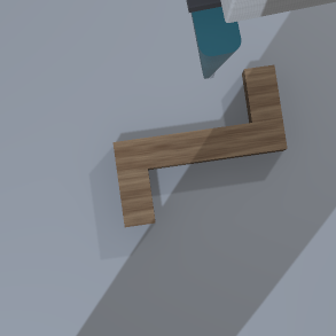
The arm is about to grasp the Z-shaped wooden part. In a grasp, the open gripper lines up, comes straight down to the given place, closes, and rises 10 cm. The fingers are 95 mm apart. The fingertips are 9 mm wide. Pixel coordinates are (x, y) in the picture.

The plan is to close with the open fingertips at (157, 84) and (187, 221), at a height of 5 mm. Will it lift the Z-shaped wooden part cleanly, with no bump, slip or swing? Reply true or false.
true
